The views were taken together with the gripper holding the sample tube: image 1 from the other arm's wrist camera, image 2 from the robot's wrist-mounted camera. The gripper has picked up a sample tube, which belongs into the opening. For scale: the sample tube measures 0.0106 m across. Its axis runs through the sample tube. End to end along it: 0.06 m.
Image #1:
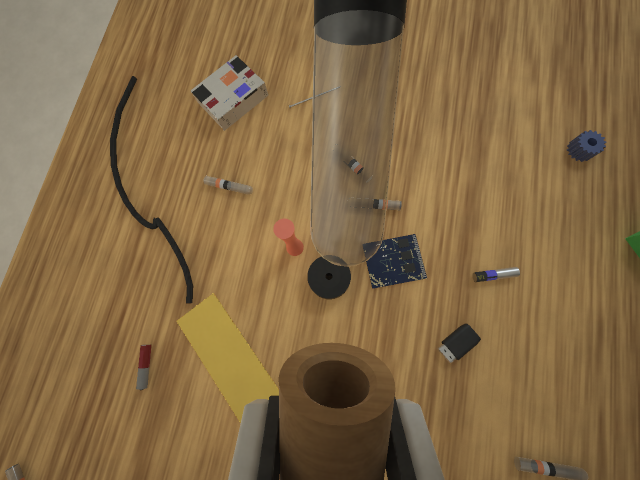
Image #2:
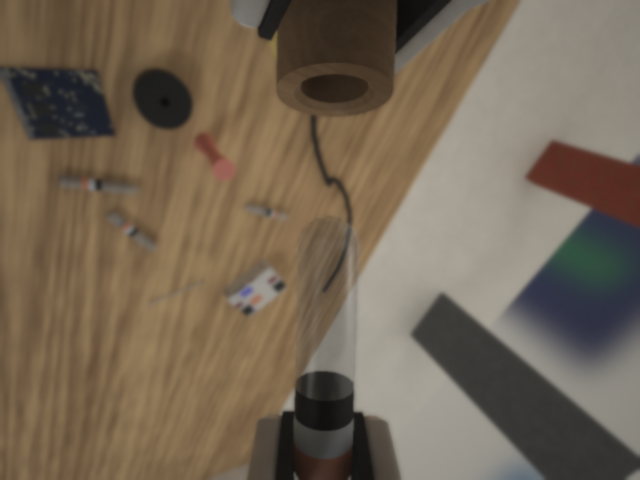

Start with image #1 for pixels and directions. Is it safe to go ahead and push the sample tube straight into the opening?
Yes. It's lined up and straight, so push it straight in.
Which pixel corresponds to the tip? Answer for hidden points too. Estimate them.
(344, 263)
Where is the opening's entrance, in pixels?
(336, 376)
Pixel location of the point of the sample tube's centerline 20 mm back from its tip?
(353, 119)
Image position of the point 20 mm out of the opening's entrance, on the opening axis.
(342, 266)
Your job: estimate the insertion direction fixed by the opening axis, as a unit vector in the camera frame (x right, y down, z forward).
[-0.03, 0.95, 0.30]
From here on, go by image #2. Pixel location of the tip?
(329, 216)
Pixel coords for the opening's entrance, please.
(334, 95)
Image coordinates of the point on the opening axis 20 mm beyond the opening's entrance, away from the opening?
(330, 213)
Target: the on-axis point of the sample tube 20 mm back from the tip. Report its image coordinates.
(326, 330)
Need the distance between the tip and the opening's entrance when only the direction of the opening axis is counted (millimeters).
20.5
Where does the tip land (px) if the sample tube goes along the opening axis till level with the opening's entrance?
(332, 94)
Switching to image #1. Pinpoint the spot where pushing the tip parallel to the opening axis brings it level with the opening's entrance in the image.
(338, 376)
